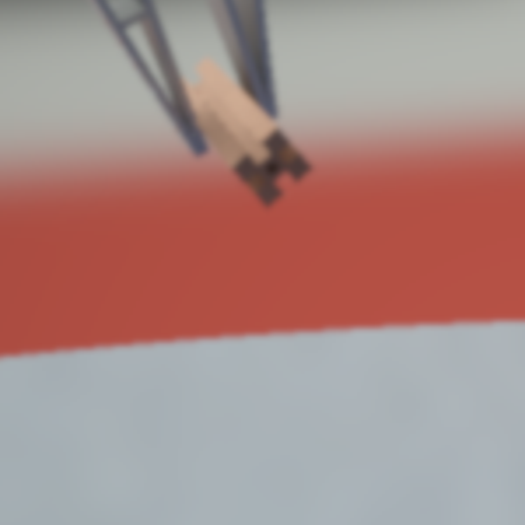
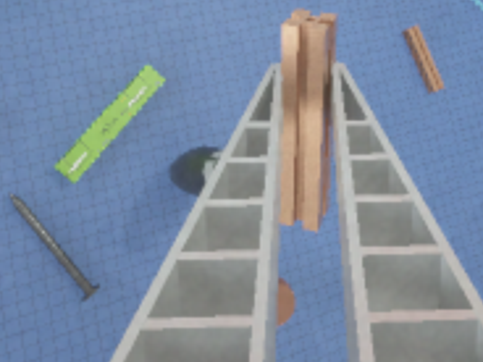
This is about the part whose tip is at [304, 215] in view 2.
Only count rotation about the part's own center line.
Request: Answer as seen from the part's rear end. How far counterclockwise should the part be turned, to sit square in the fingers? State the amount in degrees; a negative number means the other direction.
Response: 18.4
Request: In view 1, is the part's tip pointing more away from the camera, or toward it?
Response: Toward
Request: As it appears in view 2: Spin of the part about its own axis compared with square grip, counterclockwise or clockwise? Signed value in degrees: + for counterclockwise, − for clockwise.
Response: -18.4
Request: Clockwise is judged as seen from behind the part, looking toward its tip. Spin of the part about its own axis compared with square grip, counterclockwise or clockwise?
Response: Clockwise
